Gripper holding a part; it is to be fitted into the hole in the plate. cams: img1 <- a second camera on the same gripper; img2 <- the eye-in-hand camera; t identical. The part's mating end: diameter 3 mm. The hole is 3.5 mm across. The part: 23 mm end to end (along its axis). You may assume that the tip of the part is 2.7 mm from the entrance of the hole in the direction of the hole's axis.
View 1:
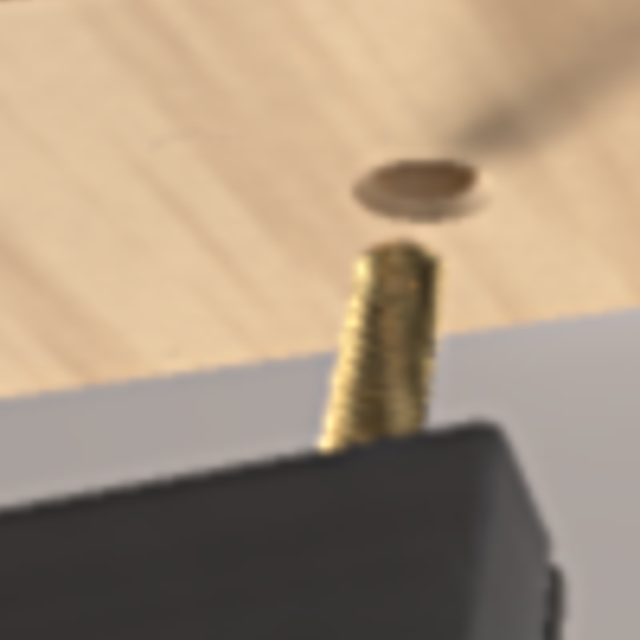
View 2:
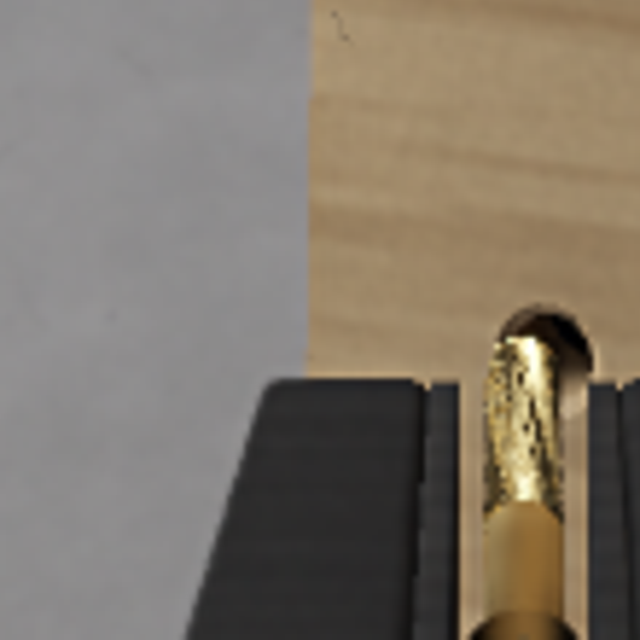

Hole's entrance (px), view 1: [424, 191]
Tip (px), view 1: [402, 269]
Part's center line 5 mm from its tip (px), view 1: [383, 383]
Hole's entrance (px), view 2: [548, 361]
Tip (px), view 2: [523, 371]
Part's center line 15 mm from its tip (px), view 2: [523, 576]
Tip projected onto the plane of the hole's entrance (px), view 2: [545, 344]
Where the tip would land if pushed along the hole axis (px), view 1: [406, 196]

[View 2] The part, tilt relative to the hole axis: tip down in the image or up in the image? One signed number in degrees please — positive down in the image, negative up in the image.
-2.9

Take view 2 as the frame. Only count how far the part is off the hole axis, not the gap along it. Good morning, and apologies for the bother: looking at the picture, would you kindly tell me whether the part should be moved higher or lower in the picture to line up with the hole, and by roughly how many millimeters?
Lower, by 1 mm

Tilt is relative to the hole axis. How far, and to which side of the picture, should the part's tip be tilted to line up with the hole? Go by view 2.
19.5° to the right

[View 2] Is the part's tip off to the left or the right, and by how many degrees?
The left, 19.5°

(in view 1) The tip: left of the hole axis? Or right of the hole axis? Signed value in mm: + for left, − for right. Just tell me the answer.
+1

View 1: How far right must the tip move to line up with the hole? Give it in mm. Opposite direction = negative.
+1

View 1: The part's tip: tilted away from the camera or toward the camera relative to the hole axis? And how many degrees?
Away, 19.4 degrees

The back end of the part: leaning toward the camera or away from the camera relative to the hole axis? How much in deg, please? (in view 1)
Toward, 19.4 degrees
